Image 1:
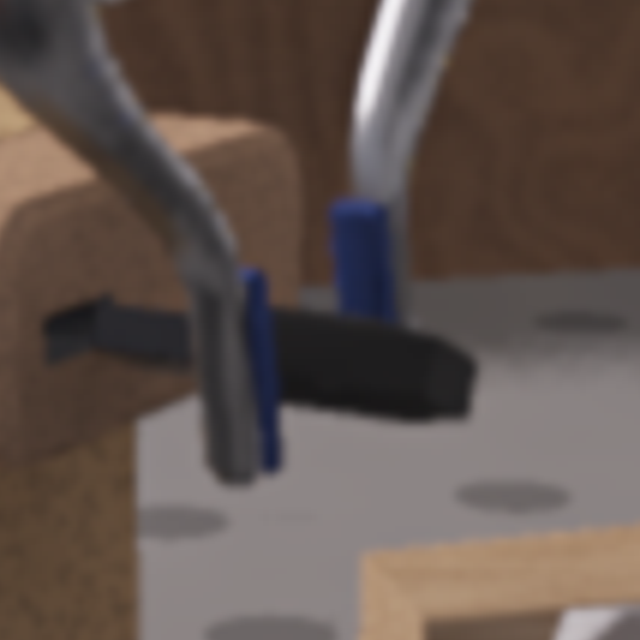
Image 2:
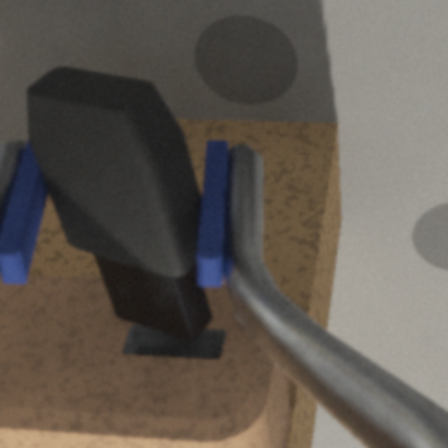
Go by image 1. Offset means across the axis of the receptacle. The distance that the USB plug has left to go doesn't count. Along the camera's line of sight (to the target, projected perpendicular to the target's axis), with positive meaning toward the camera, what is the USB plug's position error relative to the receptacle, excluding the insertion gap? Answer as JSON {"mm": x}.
{"mm": -0.9}
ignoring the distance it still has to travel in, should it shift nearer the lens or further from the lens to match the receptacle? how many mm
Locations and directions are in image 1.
nearer the lens, 0.9 mm
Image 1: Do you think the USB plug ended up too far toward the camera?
No
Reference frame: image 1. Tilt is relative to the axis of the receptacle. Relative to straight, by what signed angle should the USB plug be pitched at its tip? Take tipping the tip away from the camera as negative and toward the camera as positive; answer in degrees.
-6.3°
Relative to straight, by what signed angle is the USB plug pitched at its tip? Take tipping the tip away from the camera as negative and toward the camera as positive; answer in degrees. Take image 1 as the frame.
+6.3°
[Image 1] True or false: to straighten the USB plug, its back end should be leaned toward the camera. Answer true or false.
true
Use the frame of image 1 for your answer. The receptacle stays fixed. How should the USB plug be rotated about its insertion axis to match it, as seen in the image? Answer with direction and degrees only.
counterclockwise 22.8 degrees
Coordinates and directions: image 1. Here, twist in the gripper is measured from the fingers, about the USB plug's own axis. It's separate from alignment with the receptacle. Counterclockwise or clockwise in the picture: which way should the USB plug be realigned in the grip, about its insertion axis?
counterclockwise
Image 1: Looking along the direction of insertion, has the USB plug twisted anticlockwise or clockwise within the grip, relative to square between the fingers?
clockwise
